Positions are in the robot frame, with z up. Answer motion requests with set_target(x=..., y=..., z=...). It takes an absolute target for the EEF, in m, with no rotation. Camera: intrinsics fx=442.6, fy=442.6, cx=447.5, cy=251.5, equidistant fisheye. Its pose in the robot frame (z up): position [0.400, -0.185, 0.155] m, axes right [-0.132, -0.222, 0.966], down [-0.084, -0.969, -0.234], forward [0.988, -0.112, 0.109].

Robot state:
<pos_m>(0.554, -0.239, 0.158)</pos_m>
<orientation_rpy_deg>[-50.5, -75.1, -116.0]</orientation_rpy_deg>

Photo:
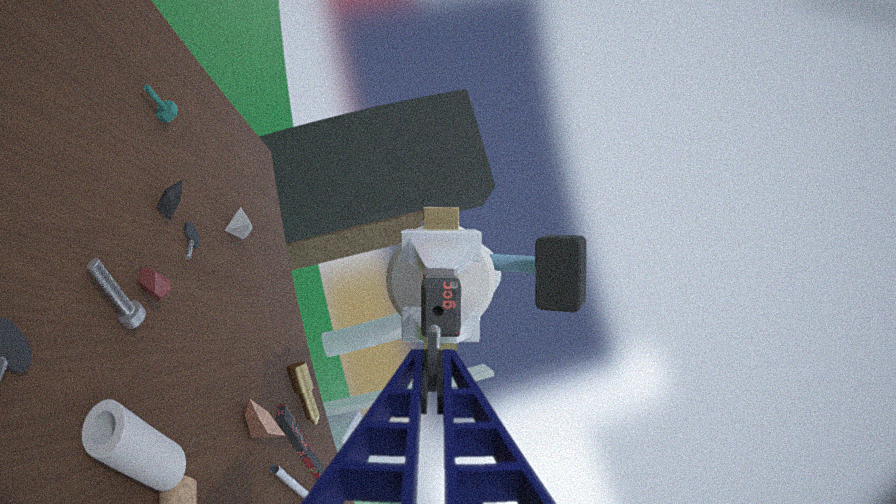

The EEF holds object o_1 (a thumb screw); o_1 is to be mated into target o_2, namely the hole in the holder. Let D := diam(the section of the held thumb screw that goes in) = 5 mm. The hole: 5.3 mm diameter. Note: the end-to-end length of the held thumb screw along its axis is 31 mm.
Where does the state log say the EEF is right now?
(0.554, -0.239, 0.158)

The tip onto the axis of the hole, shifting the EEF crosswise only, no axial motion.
set_target(x=0.554, y=-0.239, z=0.160)
